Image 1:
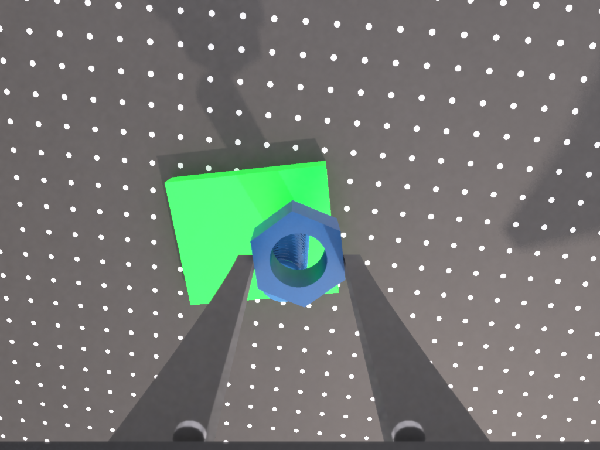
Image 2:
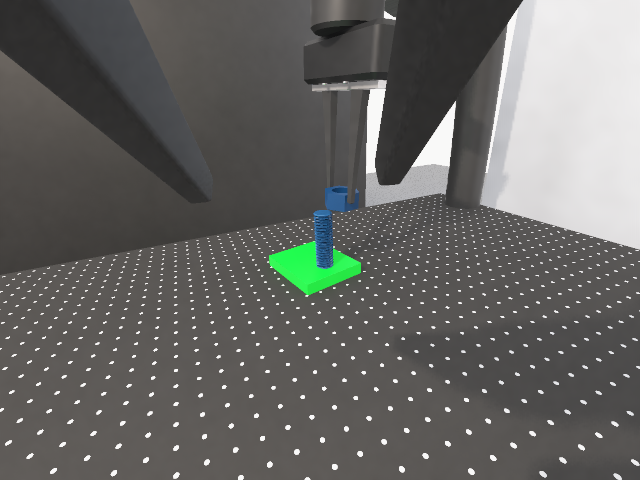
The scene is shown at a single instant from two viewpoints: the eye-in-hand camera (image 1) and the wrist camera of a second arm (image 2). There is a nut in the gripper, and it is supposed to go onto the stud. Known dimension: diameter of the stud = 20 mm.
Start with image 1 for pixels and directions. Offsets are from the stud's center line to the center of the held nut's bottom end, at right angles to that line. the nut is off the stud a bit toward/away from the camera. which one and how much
toward, 19 mm

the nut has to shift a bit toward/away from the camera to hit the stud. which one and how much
away, 19 mm

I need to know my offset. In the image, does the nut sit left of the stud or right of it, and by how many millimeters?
Right of it, 4 mm

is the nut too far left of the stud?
no

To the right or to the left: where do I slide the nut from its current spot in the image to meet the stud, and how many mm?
To the left, 4 mm

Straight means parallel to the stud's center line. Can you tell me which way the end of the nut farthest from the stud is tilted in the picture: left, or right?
Right

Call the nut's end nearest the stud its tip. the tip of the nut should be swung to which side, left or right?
right
